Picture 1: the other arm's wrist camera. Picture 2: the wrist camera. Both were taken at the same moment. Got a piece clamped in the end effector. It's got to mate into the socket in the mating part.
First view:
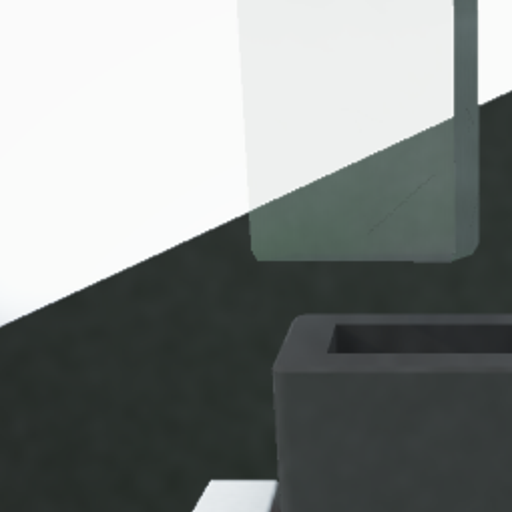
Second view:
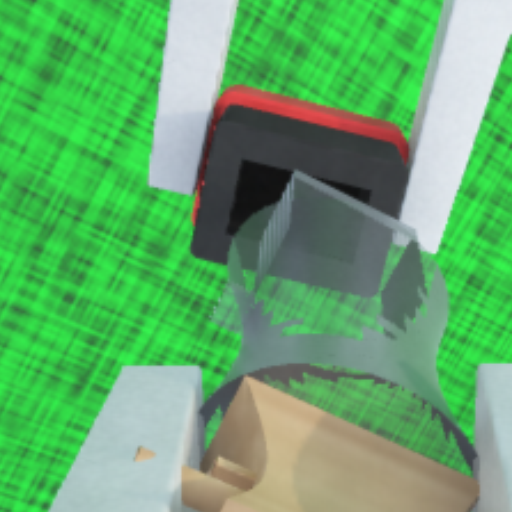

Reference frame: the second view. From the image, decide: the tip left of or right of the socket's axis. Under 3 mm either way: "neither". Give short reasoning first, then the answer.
Tip at [338, 230], socket at [298, 212]
Gap along the axis ≈ 6.4 mm
Pushed straight in, it lands at [337, 221]
Its miss has a component of 39.6 px right
Scale that way ≈ 8.17 px/mm
Offset = 39.6 / 8.17 = 4.8 mm
So: Right
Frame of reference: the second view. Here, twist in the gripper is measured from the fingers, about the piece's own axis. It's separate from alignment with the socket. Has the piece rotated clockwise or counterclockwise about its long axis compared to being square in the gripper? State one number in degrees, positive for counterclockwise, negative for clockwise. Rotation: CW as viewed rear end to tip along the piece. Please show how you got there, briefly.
Across its tip, its midline runs from [281, 203] to [395, 258]
Square in the fingers, that would run from [275, 231] to [402, 230]
So it's rolled about 27° clockwise
So: -27
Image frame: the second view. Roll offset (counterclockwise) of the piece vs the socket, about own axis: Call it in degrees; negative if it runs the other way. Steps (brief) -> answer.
Across its tip, its midline runs from [281, 203] to [395, 258]
Matched to the socket, that would run from [276, 216] to [400, 245]
So it's rolled about 13° clockwise
So: -13
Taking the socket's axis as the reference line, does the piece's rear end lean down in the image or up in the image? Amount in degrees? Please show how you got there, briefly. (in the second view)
Tip at [338, 230]
50 mm back along its center line: [340, 409]
If it were straight, that would be at [349, 343]
The difference has a component of 67.5 px down in the image
At about 11.29 px/mm, that's 67.5 / 11.29 = 6.0 mm
Its rear end leans asin(6.0 / 50) = 7° that way, so its tip points up in the image
So: Down, 7°
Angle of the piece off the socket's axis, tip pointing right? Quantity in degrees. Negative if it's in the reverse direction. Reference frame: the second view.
1
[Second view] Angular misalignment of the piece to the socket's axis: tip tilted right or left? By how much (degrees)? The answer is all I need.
Right, 1°
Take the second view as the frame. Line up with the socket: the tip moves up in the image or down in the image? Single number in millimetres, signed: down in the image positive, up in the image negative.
-1.1
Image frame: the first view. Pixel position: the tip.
[368, 257]
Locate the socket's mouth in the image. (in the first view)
[431, 338]
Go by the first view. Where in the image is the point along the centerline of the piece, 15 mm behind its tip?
[362, 48]
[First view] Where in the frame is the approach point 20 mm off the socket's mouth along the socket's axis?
[431, 68]
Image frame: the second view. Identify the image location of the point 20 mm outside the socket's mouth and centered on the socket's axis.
[296, 244]
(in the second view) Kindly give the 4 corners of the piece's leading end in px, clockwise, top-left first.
[297, 170], [412, 227], [378, 288], [265, 234]
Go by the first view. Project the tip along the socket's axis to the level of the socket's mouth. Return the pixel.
[369, 338]
